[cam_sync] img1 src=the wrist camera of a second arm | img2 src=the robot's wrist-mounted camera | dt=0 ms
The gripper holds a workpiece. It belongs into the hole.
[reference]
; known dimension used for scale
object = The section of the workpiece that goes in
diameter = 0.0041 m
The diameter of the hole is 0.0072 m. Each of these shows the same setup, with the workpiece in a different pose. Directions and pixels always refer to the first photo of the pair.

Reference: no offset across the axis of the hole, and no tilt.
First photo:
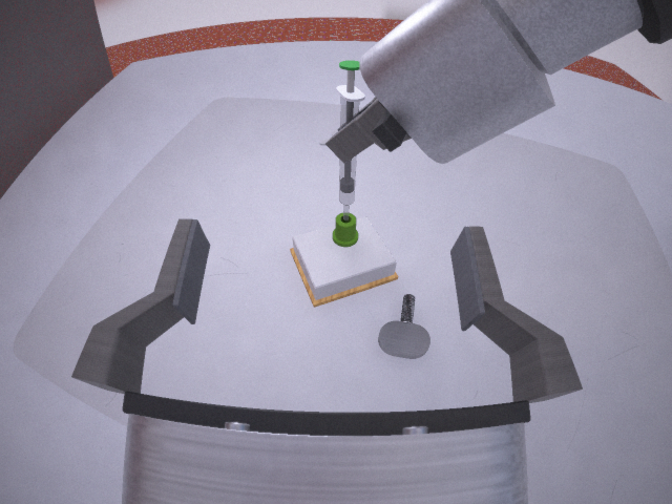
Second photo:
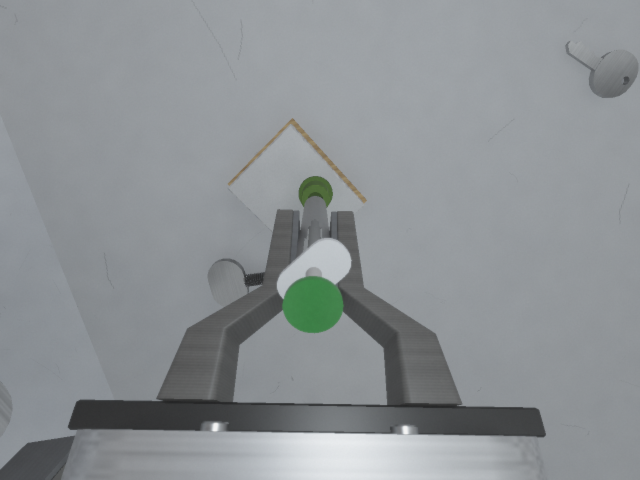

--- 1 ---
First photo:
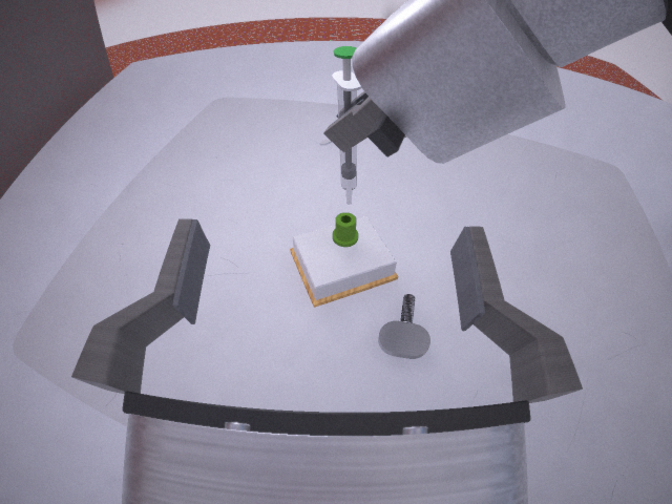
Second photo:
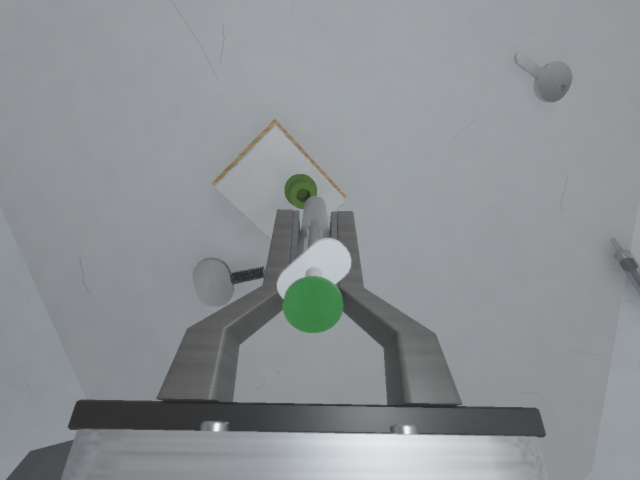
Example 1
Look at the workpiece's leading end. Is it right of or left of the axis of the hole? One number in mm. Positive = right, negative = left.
1.6
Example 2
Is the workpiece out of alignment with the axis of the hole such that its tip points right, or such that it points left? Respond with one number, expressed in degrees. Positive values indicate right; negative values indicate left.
2
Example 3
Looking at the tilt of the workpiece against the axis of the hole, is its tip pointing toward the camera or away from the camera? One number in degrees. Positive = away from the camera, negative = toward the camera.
7

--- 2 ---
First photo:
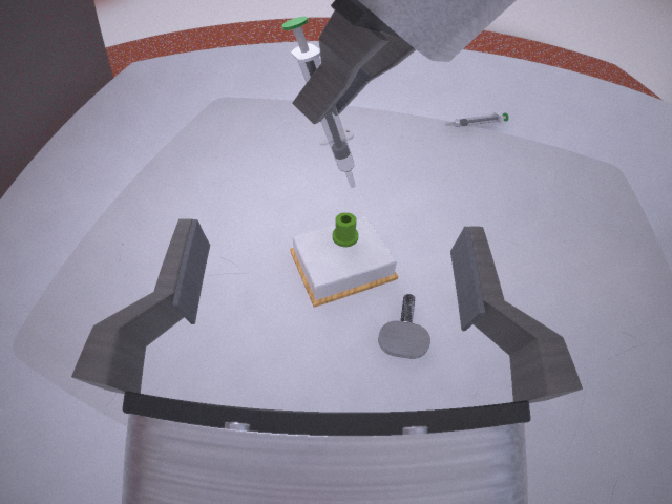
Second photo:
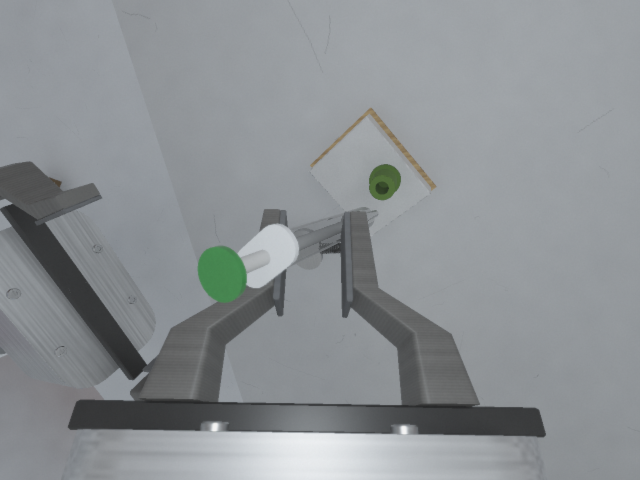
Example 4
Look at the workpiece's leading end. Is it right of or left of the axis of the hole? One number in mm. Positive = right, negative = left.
3.5
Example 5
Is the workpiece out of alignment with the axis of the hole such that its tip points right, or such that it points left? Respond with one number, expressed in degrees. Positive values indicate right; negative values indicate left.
16
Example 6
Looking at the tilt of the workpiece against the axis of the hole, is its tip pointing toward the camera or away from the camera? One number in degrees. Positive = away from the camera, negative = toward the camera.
7

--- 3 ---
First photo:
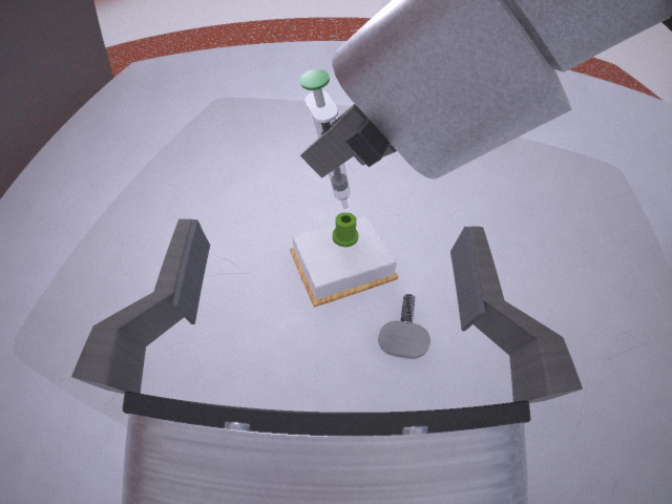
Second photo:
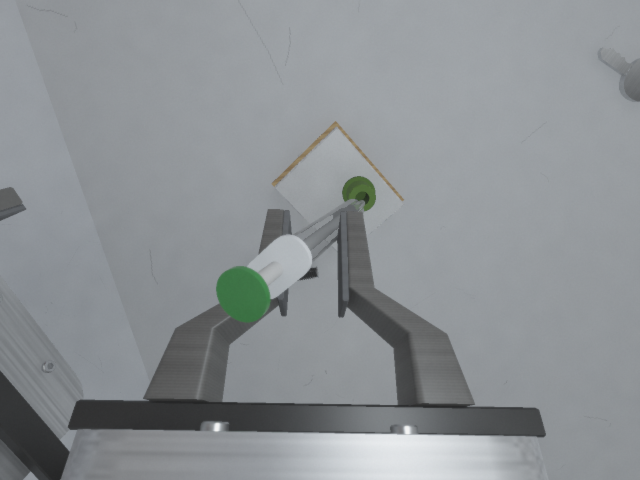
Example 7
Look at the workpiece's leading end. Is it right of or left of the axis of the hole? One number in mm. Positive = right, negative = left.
-0.6
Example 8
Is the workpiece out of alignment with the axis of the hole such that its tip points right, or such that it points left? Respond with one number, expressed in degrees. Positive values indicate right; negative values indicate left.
7
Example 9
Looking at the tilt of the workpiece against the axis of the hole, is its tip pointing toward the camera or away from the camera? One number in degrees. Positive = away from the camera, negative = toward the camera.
19

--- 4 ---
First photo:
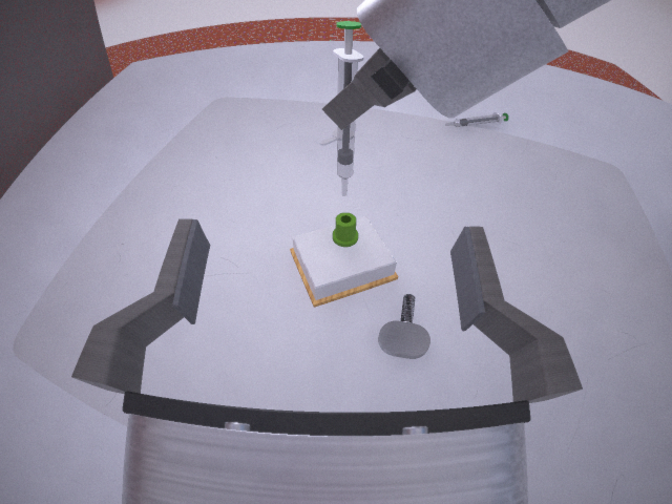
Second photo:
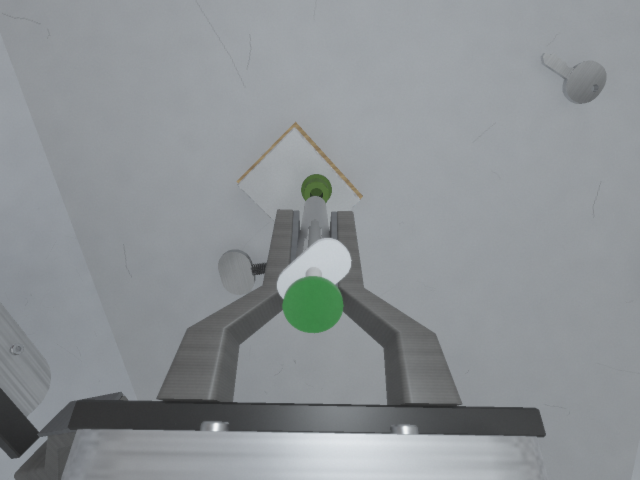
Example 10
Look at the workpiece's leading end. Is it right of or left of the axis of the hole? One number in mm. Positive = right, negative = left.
-1.5
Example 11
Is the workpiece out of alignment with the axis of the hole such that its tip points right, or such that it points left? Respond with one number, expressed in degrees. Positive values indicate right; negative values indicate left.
0
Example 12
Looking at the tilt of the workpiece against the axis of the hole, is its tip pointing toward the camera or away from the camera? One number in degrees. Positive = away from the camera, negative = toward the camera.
0
